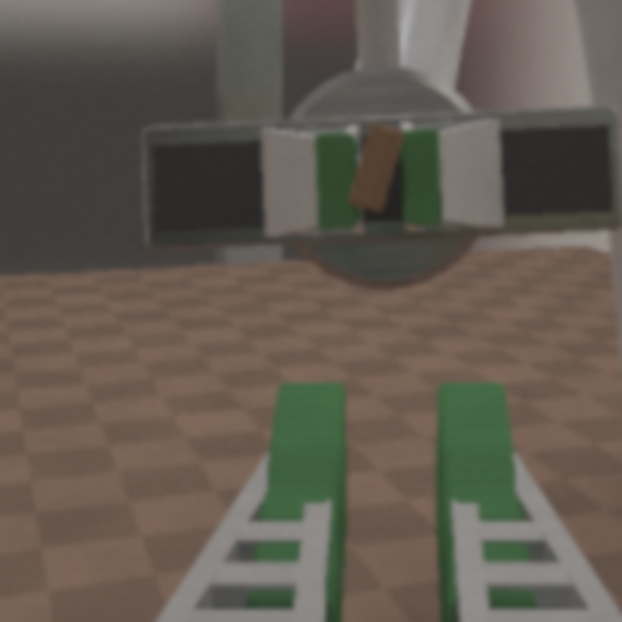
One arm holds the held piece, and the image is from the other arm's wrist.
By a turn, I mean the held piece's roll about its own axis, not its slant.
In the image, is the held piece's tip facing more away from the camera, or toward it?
toward
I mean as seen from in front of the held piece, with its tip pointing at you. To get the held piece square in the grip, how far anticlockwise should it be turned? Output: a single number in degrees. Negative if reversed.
19
